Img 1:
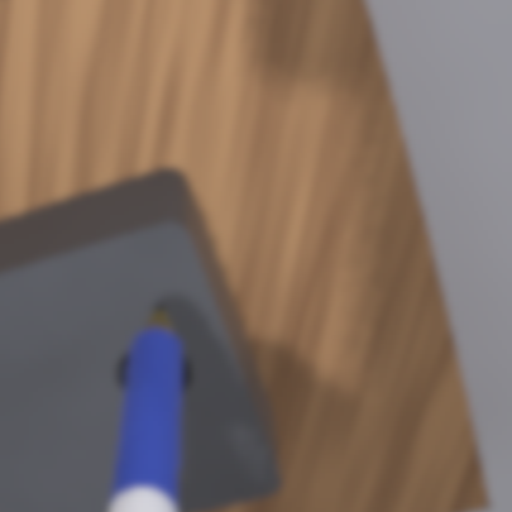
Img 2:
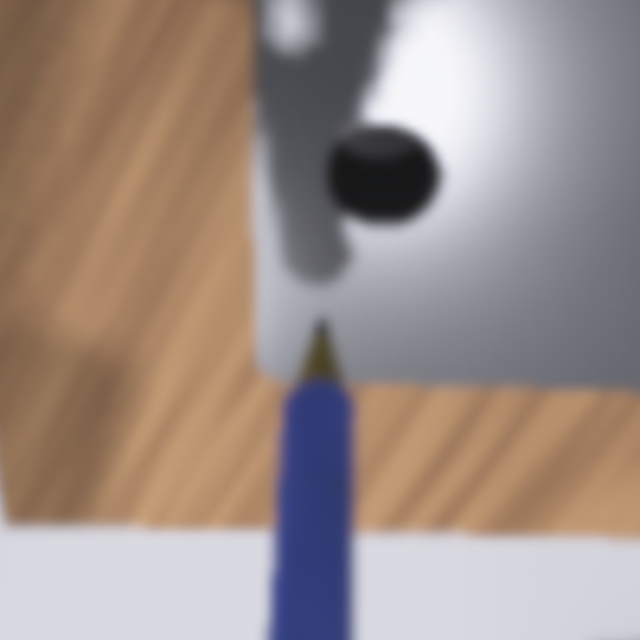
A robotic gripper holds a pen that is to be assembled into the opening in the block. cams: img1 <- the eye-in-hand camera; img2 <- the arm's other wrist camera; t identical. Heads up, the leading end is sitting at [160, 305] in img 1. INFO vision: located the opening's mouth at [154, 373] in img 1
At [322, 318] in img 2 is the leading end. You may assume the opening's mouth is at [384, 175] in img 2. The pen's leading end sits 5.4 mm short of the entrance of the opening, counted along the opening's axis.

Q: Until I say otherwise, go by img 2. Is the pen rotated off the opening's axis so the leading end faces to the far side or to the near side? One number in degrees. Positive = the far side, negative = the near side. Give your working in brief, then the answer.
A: If it were straight, the pen would be seen about 29° from end-on
It's seen about 36° from end-on
Its back end leans 36 - 29 = 7° to the far side, so its leading end points to the near side
=> -7

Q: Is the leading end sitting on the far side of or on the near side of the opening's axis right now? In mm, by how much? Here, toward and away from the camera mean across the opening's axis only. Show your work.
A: Img 2: leading end at [322, 318], opening at [384, 175]
Img 1: leading end at [160, 305], opening at [154, 373]
Let g be the gap along the axis, d the offset away from img 2's camera, and s the offset to the right in img 2
s ≈ -7.9 mm
In img 2 it looks 17.7 mm out along the axis: 0.41 g + 0.91 d + 0.05 s = 17.7
In img 1 it looks -12.3 mm out along the axis: 0.58 g - 0.76 d + 0.3 s = -12.3
Solving: g = 5.6 mm, d = 17.4 mm
=> 17.4 mm to the far side
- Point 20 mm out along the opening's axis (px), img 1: [153, 437]
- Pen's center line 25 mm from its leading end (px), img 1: [154, 371]
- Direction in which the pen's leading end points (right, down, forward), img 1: [0.05, -0.48, 0.88]
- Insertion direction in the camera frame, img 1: [0.02, -0.58, 0.82]
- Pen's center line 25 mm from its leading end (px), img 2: [317, 448]
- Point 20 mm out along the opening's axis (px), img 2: [388, 248]
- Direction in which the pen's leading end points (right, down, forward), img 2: [0.02, -0.72, 0.70]
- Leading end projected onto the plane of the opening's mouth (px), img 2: [323, 297]
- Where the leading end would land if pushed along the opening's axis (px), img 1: [160, 290]

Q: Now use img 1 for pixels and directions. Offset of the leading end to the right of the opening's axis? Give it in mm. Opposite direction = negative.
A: 0.9

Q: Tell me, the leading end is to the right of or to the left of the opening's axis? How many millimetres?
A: 0.9 mm right

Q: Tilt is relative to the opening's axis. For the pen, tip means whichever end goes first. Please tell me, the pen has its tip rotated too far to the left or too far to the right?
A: Too far to the right.

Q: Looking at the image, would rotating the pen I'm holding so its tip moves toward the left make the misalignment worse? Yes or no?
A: No
